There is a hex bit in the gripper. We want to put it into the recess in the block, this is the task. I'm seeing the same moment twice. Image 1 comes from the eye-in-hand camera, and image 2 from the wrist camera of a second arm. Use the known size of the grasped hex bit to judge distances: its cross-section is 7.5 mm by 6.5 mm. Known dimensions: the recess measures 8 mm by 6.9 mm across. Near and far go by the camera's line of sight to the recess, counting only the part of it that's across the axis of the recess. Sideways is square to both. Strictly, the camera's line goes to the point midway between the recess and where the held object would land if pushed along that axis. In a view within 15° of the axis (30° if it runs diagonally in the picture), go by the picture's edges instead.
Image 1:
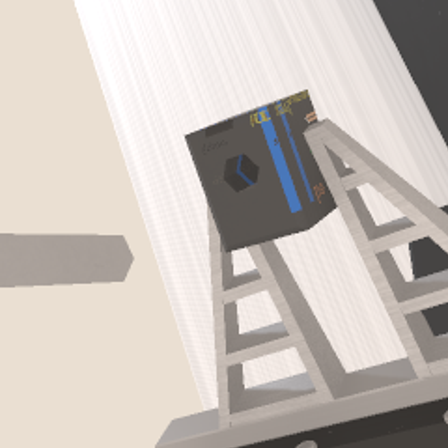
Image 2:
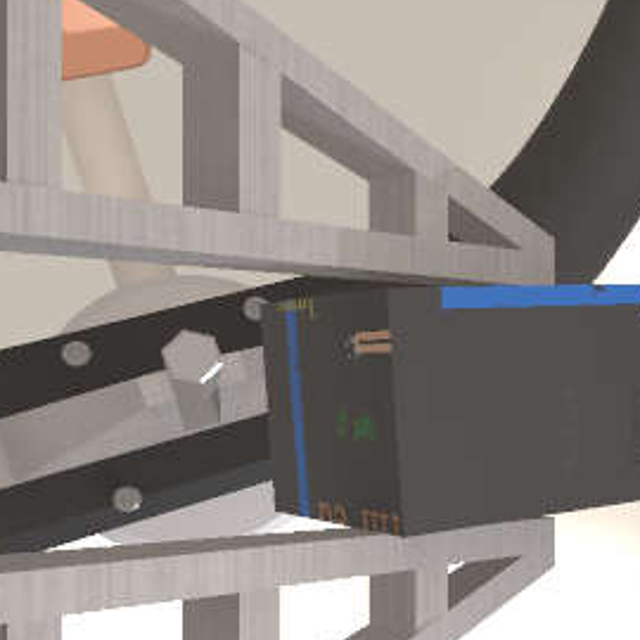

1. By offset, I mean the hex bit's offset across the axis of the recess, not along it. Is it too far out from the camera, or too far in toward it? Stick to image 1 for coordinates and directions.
Too far in toward the camera, 4.1 mm.
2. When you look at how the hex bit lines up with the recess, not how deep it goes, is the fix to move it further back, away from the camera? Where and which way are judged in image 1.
Yes
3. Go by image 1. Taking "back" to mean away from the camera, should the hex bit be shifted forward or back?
back
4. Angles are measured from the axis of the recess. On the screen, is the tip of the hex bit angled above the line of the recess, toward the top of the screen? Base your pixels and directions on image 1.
No
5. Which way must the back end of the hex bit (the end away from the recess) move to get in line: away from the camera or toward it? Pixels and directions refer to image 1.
Toward it
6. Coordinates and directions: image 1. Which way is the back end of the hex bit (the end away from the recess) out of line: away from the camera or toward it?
Away from the camera
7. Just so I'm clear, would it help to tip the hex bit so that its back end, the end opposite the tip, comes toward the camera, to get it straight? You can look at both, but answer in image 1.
Yes
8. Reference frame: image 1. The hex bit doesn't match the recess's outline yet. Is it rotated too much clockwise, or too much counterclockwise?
It's rotated too much clockwise.
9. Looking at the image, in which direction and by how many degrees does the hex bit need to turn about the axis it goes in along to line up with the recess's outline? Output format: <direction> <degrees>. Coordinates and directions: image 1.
counterclockwise 12
